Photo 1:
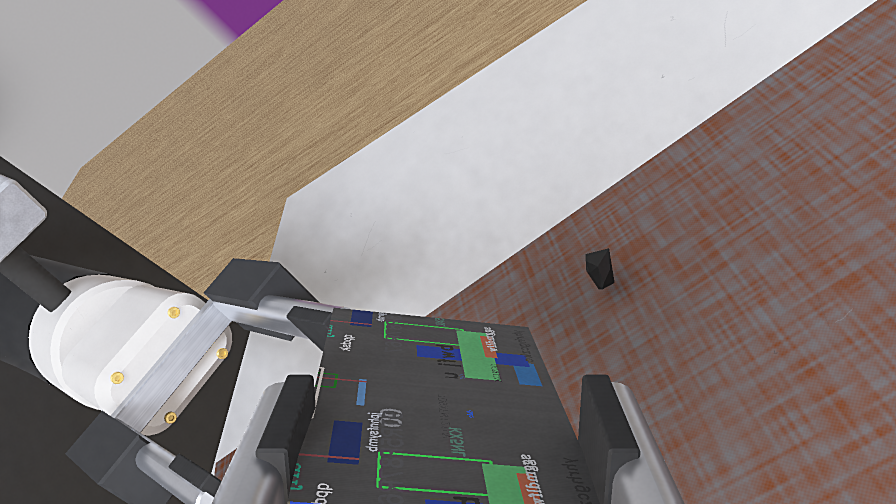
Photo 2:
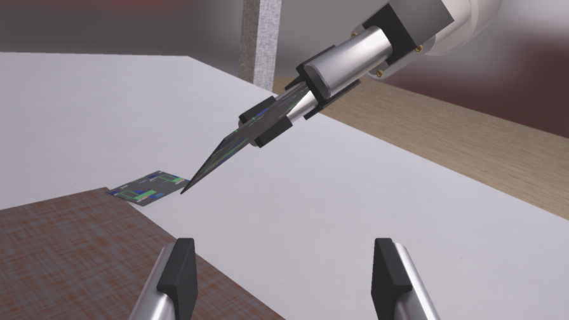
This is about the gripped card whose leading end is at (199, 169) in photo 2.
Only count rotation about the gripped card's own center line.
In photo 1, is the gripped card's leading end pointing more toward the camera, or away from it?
away
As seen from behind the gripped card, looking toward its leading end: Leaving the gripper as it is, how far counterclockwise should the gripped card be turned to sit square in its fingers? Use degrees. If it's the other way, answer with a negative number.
8
